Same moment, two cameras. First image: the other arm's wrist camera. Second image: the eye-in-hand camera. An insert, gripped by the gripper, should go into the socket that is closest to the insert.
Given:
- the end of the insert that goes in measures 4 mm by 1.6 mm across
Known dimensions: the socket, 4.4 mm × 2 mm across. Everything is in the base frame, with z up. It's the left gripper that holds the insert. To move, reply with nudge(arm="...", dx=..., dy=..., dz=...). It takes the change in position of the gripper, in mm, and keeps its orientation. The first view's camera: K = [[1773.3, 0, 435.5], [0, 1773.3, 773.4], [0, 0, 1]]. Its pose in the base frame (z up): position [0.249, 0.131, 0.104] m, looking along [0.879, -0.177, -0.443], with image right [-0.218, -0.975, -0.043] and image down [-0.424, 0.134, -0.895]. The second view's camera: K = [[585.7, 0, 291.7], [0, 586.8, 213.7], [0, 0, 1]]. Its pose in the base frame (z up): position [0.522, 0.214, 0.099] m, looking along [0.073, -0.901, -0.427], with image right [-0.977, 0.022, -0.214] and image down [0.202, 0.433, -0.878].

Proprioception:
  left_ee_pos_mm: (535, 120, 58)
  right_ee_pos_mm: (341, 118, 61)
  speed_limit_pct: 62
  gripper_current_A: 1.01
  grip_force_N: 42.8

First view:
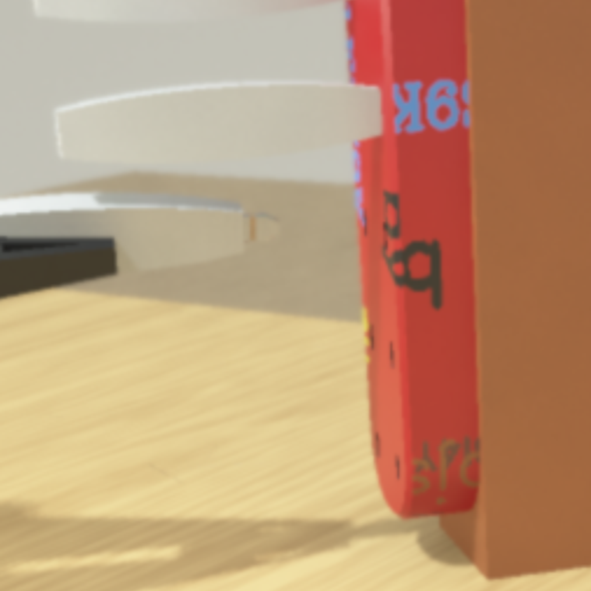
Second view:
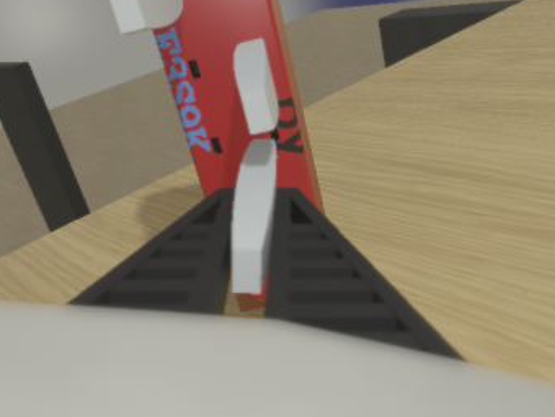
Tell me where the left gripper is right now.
(535, 120, 58)
